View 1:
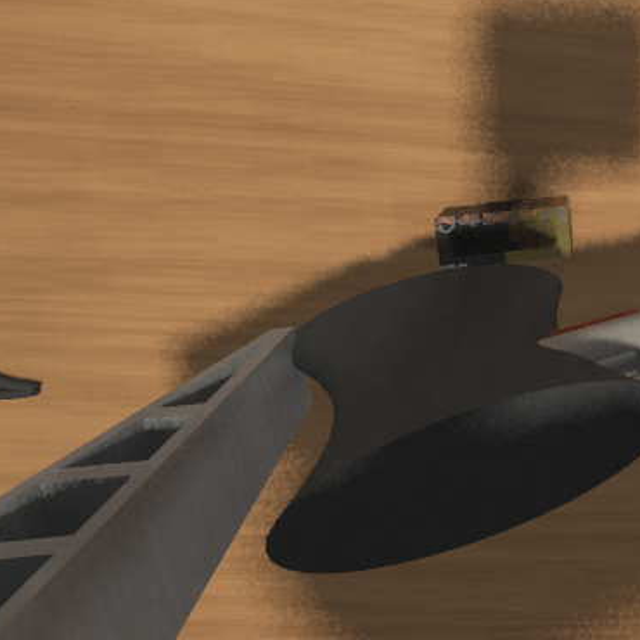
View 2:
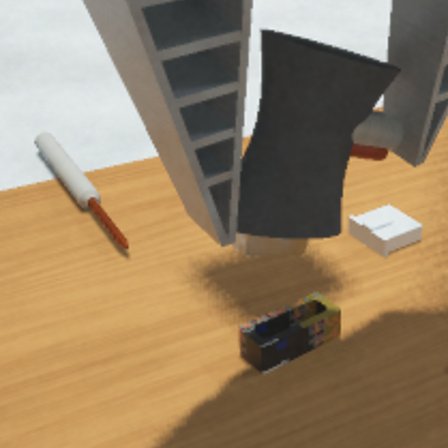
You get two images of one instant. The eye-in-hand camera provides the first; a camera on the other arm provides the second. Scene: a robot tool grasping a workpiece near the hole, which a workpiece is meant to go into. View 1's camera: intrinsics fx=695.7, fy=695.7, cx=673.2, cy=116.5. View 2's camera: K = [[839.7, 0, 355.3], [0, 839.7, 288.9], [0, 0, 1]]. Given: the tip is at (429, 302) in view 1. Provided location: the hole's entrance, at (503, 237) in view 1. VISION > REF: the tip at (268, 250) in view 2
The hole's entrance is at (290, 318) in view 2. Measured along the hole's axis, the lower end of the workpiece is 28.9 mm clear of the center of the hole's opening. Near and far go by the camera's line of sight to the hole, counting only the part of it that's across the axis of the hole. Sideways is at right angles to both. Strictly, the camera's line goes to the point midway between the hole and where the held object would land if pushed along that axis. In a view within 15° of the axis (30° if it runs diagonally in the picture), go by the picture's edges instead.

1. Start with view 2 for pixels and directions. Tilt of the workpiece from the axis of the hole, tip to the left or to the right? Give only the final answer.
left

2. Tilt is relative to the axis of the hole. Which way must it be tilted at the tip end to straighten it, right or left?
right

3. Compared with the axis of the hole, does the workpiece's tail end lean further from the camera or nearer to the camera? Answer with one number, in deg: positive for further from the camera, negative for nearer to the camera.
12

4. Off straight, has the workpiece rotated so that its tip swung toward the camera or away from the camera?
Toward the camera

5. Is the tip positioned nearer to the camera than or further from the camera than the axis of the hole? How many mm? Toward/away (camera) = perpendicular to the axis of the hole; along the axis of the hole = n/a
nearer, 8 mm

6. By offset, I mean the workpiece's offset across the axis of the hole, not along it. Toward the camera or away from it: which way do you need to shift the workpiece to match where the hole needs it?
Away
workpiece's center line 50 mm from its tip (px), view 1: (486, 445)
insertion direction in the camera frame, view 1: [-0.09, -0.13, 0.99]
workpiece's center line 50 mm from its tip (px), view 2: (328, 71)
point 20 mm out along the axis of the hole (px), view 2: (290, 261)
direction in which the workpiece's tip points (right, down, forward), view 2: [-0.34, 0.88, 0.34]
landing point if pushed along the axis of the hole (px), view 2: (270, 335)
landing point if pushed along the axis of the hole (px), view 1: (461, 253)

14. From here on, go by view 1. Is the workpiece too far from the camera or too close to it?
Too far from the camera, by 8 mm.

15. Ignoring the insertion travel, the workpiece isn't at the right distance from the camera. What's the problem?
It's too far from the camera.
